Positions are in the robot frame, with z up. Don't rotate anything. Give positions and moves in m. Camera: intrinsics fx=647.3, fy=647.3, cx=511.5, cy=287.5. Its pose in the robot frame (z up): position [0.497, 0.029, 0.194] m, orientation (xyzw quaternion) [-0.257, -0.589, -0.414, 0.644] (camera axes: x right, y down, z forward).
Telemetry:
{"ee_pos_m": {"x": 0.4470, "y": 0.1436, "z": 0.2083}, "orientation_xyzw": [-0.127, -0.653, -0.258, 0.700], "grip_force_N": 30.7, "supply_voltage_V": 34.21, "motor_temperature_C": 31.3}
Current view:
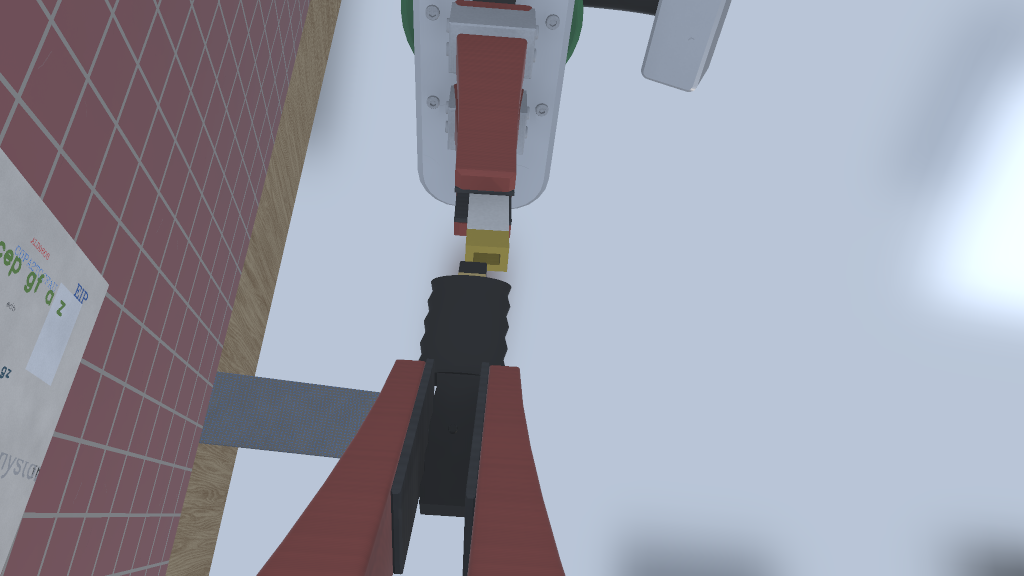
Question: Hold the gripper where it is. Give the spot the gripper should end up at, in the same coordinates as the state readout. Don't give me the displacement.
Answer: {"x": 0.4470, "y": 0.1436, "z": 0.2083}

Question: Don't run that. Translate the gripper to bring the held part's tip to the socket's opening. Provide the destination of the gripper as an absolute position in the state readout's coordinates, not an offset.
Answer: {"x": 0.4405, "y": 0.1488, "z": 0.2121}
